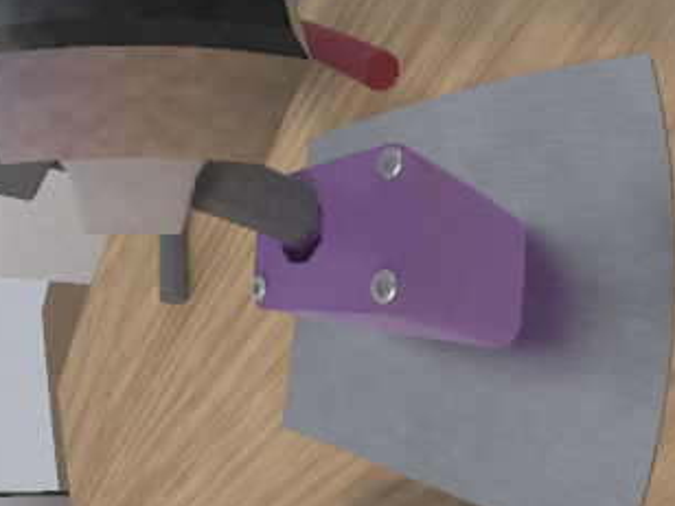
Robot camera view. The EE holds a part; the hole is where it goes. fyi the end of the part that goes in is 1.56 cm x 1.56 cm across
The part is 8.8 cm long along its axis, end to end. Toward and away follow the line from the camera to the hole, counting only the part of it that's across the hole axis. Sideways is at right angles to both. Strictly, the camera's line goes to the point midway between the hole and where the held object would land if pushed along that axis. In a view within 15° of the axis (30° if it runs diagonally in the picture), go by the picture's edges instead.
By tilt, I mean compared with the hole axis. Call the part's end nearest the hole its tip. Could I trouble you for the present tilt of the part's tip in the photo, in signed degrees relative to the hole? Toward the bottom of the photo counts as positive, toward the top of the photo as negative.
+6.4°
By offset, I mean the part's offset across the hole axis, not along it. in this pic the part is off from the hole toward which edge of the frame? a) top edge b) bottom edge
a
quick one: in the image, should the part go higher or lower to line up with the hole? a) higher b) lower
b
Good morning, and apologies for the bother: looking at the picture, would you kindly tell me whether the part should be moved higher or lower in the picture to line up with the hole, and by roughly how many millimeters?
Lower, by 3.8 mm
